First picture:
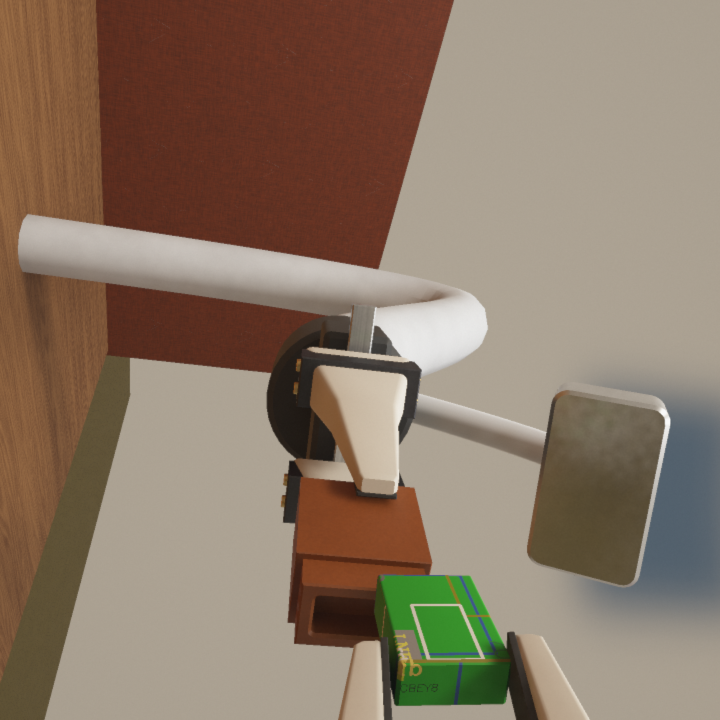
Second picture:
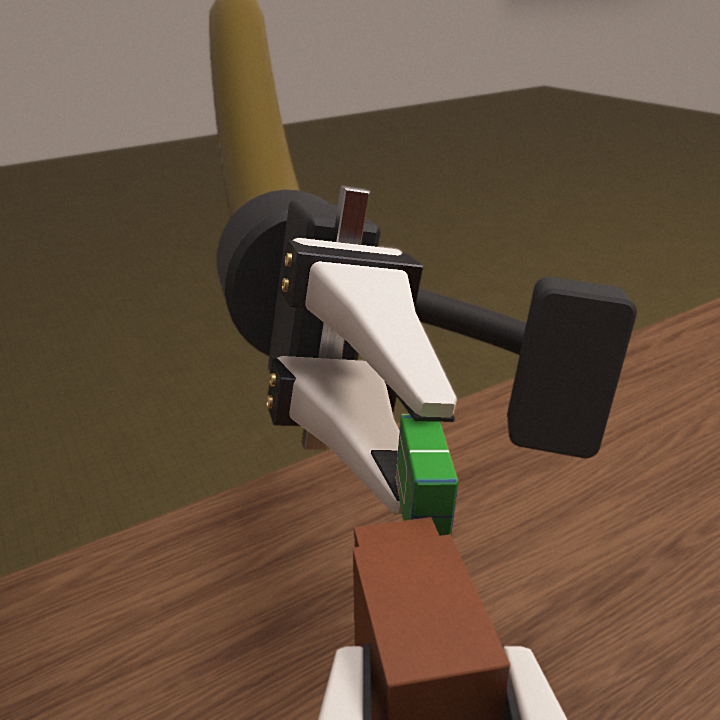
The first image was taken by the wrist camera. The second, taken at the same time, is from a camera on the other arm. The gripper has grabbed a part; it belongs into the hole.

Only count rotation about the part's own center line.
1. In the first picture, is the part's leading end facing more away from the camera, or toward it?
Away

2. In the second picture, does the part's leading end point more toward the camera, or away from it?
Toward

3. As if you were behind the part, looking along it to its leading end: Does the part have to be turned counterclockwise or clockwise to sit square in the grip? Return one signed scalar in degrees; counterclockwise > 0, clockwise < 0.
8

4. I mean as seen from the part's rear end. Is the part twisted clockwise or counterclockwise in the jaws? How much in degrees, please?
Clockwise, 8°

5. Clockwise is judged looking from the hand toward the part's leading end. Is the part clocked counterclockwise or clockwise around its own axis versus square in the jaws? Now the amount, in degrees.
Clockwise, 8°
